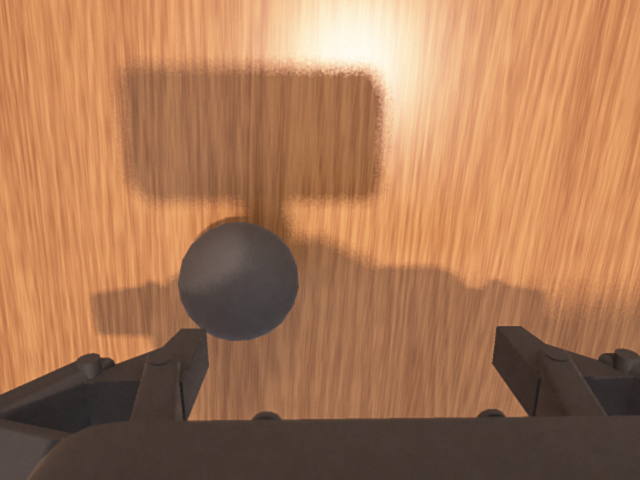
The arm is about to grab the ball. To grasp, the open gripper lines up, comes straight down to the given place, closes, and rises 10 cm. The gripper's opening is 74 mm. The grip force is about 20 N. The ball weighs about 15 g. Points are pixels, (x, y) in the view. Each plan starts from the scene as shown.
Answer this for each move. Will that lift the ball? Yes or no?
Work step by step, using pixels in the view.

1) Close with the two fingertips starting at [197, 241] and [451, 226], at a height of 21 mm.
Way in: a finger hits the ball at [192, 267].
Answer: No

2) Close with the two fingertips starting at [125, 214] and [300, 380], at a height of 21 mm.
Way in: clear.
The fingers overlap it by 15 mm from their tips.
Width at the pads: 34 mm
Once gripped, the pads press on it about 15° from head-on.
Weight: about 15 g
Center of mass: [239, 281], 9 mm horizontally from the middle of where it's gripped
The pads can hold that.
Answer: Yes
